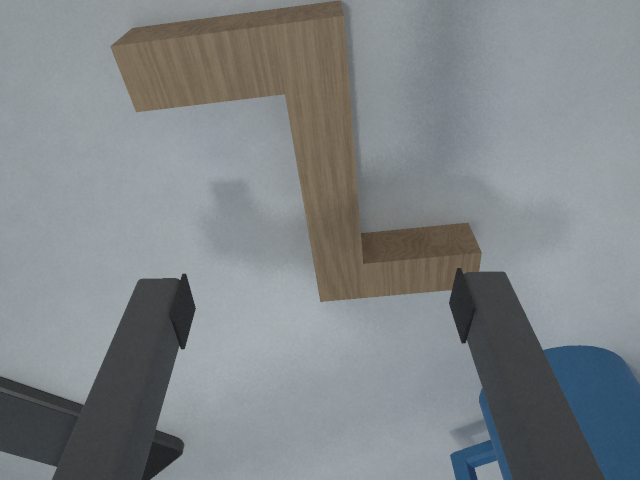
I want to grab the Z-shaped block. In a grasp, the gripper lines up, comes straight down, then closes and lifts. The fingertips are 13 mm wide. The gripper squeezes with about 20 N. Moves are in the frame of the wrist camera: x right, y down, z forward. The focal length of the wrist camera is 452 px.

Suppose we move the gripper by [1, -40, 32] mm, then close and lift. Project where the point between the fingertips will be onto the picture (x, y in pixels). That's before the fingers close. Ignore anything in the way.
[325, 162]

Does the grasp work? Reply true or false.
true
